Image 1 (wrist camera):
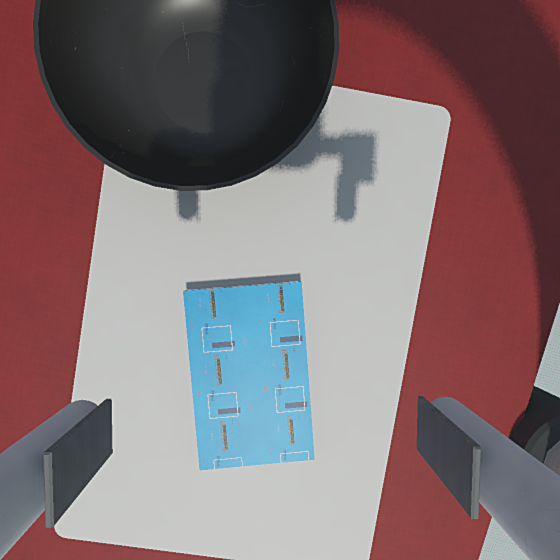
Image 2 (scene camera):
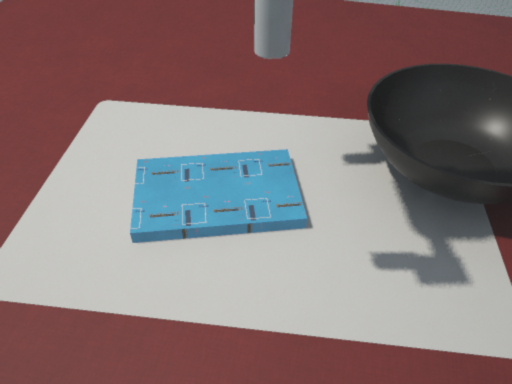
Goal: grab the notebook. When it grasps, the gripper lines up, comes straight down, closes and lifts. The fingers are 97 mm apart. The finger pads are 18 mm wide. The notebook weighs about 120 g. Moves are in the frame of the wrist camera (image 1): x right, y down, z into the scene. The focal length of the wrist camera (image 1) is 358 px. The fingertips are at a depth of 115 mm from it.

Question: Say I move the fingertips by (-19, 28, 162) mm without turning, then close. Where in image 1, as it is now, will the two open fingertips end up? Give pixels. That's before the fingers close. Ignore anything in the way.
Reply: (187, 376) and (313, 375)

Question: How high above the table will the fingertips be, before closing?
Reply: 7 mm

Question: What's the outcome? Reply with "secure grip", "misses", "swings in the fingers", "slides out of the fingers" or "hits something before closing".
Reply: secure grip

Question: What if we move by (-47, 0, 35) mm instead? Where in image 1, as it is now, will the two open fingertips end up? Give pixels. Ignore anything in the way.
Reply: (39, 391) and (274, 389)
